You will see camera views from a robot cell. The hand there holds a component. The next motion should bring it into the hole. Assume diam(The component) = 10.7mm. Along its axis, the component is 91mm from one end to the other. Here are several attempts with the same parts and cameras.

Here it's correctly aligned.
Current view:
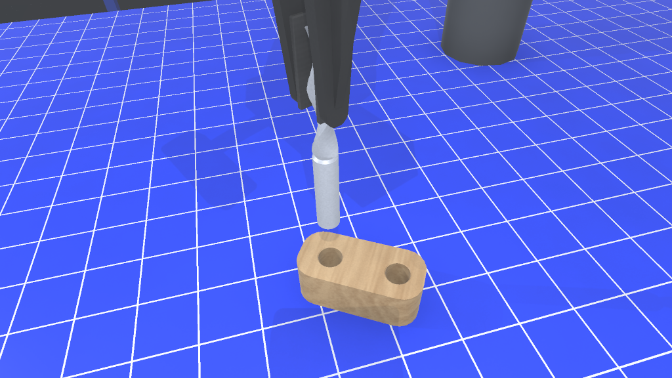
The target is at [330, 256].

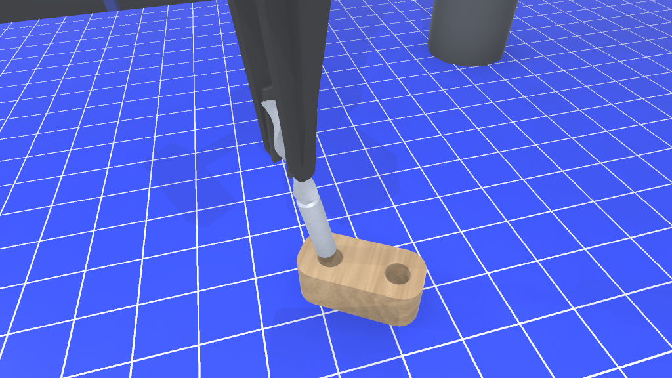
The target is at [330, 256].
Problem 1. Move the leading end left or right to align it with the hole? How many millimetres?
Right, 2 mm
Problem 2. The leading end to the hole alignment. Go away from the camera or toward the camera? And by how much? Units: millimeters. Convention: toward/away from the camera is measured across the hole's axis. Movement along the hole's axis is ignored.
Toward, 2 mm
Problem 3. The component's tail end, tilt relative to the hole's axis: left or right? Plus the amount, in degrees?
Left, 10°
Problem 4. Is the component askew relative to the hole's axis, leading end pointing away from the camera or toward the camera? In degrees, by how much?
Away, 2°

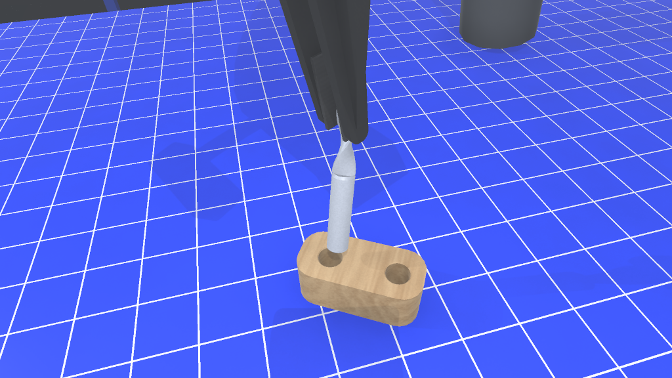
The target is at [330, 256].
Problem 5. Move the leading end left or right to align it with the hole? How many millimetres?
Left, 4 mm
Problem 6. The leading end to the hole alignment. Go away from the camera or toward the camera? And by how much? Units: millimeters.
Away, 2 mm
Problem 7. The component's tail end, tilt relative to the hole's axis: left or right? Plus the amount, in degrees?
Right, 6°
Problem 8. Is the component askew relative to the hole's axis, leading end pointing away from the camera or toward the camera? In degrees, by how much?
Toward, 16°

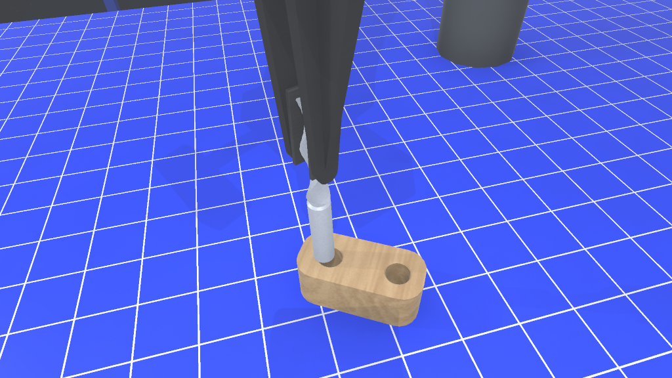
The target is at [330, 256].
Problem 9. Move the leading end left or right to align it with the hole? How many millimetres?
Right, 3 mm
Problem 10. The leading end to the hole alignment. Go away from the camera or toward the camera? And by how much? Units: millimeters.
Away, 1 mm
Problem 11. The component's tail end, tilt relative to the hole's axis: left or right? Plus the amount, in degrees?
Left, 1°
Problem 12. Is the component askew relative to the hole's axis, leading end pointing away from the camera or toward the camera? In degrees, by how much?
Away, 1°

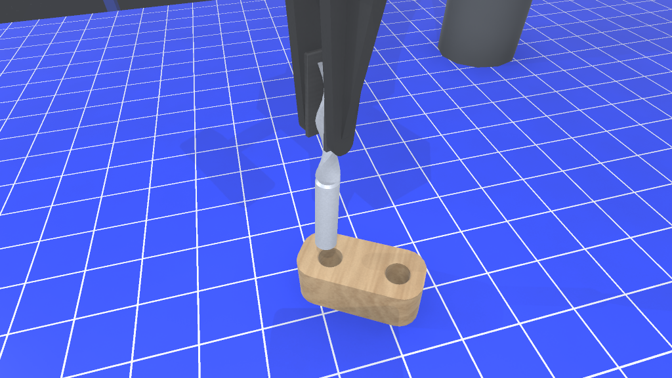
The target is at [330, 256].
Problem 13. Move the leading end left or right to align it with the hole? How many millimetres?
Right, 2 mm
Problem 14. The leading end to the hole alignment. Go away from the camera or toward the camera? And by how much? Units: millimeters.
Away, 2 mm
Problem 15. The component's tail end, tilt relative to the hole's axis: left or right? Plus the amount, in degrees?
Right, 3°
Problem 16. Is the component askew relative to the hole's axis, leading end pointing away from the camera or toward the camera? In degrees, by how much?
Toward, 2°

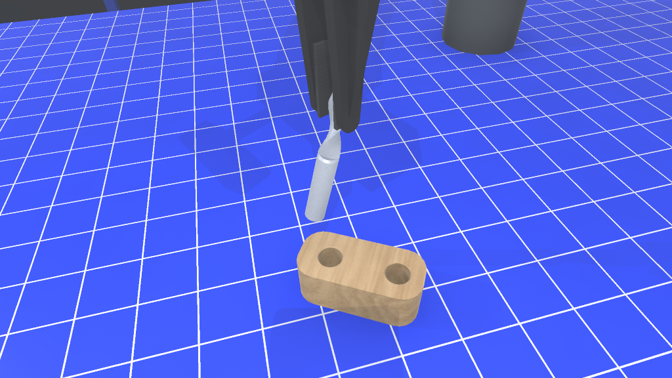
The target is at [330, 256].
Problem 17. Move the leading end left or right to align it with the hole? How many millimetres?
Right, 7 mm
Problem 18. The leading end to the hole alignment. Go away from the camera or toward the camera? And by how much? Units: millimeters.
Toward, 21 mm
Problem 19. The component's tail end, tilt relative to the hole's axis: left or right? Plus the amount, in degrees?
Right, 13°
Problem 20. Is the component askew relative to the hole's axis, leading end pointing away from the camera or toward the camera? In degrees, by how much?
Toward, 2°

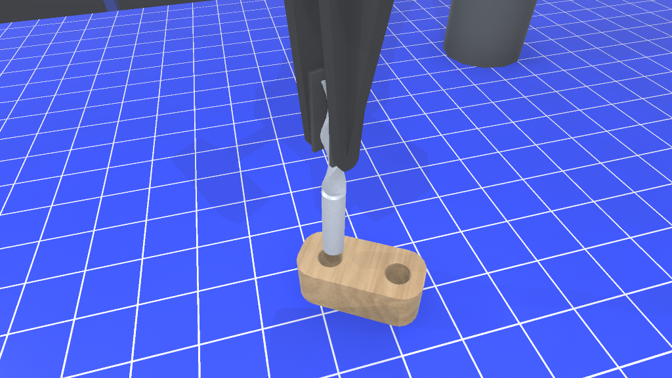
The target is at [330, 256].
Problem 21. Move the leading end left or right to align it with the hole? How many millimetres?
Left, 2 mm
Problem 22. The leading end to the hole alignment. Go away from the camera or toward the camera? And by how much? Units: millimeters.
Away, 1 mm
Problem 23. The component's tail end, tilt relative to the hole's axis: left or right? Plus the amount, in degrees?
Right, 2°
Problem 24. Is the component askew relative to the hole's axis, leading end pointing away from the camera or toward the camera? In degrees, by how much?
Away, 1°

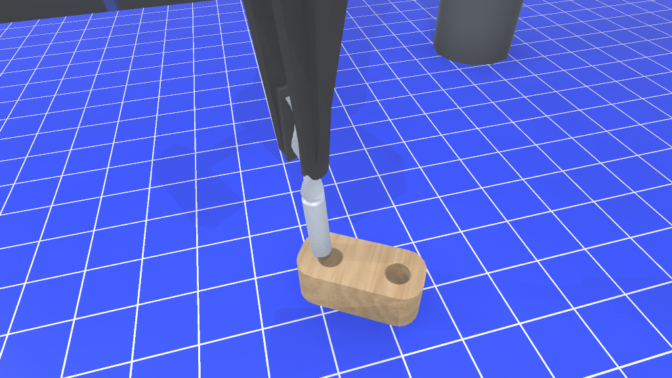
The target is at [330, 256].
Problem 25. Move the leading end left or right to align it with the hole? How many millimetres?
Right, 4 mm
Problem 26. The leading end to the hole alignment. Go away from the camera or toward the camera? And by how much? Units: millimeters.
Toward, 4 mm
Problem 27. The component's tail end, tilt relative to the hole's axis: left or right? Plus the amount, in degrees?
Left, 3°
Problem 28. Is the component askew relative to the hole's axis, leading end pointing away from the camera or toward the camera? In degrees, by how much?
Away, 1°
